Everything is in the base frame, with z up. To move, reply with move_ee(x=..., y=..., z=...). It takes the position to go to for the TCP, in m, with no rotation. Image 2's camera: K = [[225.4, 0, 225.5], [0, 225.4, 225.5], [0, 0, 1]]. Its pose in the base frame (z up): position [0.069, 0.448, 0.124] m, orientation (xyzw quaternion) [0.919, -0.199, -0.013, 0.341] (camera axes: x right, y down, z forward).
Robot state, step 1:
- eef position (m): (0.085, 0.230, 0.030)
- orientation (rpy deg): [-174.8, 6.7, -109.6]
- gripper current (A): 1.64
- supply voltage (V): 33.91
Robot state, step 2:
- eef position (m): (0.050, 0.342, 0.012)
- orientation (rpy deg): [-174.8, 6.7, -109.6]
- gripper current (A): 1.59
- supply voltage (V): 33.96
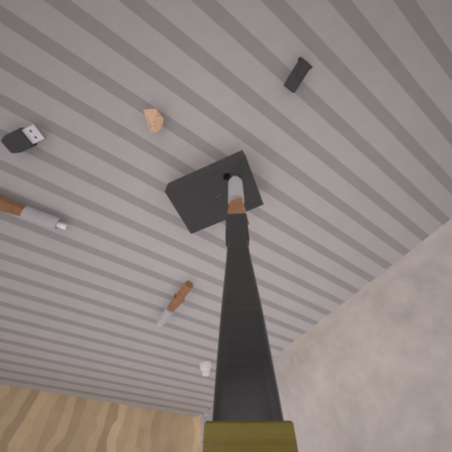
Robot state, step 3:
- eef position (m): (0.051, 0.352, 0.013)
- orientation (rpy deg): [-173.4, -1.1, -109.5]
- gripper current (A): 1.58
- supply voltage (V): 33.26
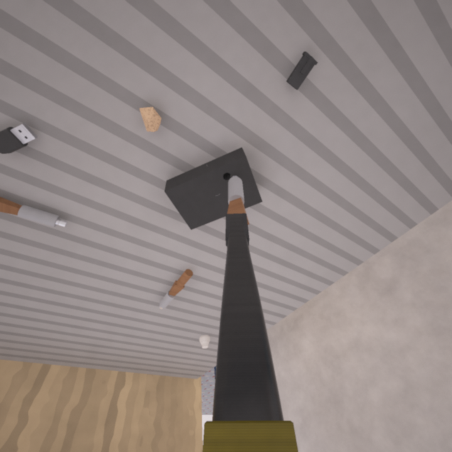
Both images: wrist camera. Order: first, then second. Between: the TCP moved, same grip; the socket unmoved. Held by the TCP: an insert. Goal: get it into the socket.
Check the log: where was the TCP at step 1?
(0.085, 0.230, 0.030)
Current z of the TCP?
0.013
